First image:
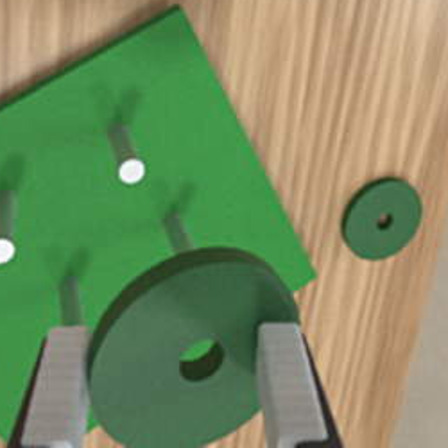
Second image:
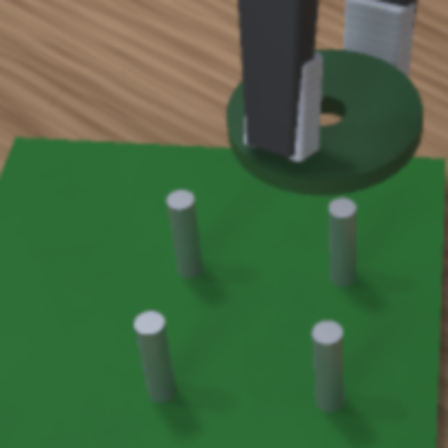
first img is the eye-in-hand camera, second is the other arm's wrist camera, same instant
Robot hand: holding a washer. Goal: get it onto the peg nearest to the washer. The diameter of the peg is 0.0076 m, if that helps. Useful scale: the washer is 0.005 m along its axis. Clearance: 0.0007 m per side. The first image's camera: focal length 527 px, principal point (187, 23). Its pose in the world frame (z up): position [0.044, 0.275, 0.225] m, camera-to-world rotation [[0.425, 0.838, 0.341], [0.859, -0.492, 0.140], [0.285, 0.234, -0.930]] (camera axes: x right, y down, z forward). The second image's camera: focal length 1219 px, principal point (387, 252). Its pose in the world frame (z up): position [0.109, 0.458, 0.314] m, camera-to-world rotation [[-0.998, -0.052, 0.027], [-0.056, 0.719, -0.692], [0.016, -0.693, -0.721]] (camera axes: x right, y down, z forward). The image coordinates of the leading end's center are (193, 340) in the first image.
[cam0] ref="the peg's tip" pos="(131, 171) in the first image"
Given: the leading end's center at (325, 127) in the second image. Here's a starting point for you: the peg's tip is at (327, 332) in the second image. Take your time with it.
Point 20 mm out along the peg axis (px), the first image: (145, 207)
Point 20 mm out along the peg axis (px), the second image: (325, 278)
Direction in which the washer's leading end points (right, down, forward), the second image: [0.00, 0.67, 0.74]
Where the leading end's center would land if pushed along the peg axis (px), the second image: (331, 332)
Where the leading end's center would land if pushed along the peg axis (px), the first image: (130, 169)

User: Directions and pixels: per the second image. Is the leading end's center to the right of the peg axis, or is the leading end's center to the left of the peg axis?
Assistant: Right

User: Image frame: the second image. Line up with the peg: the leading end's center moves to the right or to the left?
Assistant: Left
